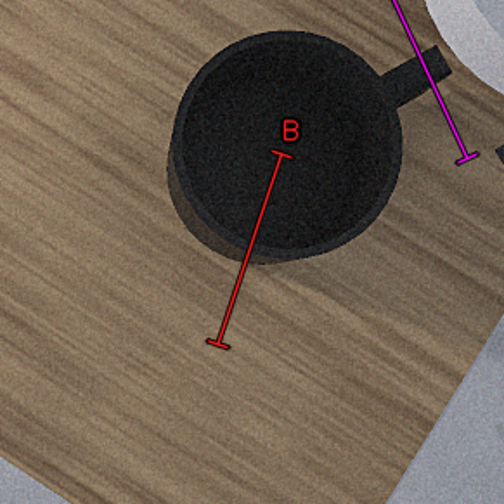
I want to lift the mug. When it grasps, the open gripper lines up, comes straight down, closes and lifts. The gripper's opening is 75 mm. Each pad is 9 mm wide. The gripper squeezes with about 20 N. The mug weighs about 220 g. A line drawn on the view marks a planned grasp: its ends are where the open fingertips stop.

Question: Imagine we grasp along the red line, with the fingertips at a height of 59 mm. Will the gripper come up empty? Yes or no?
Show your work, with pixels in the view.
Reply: Open fingertips: [218, 344] and [281, 154]
Way in: clear.
The fingers overlap it by 29 mm from their tips.
Width at the pads: 3 mm
Once gripped, the pads press on it head-on.
Weight: about 220 g
Center of mass: [284, 152], 43 mm horizontally from the middle of where it's gripped
The pads can hold that.
Answer: No
